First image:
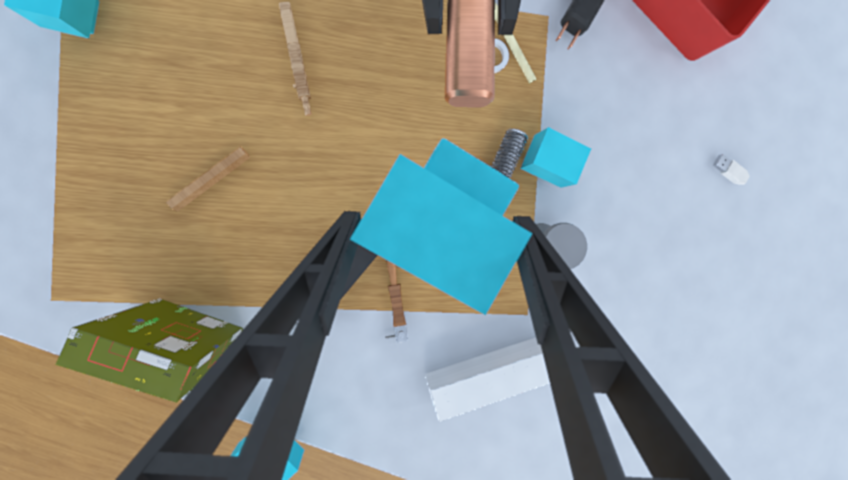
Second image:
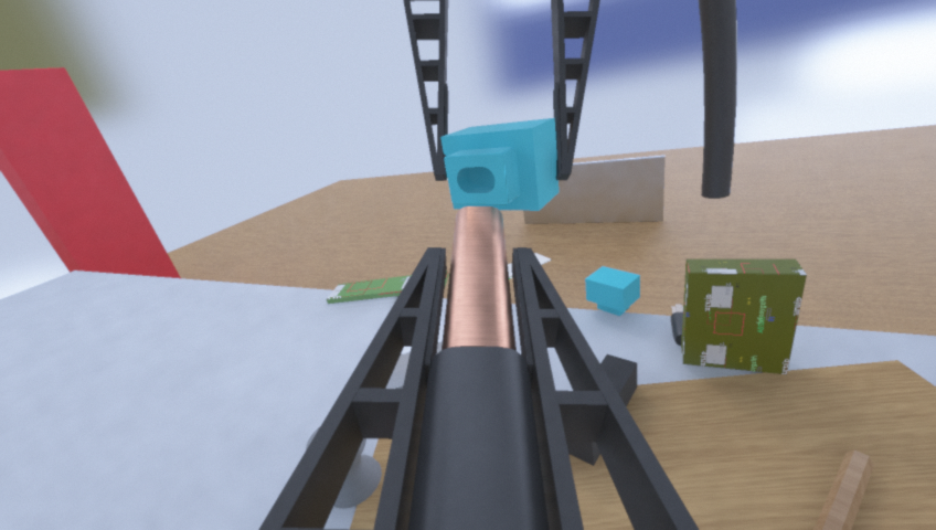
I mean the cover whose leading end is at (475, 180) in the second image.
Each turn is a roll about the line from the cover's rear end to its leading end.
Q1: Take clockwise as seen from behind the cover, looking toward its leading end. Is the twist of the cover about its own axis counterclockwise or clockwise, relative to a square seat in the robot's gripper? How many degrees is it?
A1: clockwise, 9°

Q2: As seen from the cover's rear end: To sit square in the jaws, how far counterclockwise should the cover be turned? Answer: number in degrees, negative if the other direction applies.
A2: 9
